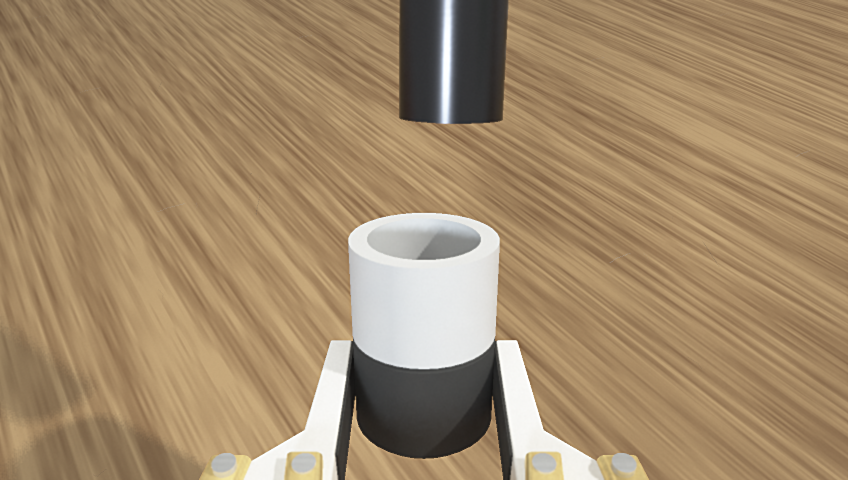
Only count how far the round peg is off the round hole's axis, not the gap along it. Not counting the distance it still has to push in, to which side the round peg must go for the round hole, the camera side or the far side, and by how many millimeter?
To the camera side, 10.5 mm.
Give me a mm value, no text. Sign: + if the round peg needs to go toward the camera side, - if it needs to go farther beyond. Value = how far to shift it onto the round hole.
10.5
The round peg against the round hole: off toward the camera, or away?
away
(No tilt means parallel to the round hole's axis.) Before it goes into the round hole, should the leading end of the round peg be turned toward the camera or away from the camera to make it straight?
away
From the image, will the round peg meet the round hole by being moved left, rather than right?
Yes
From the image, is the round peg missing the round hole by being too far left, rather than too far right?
No
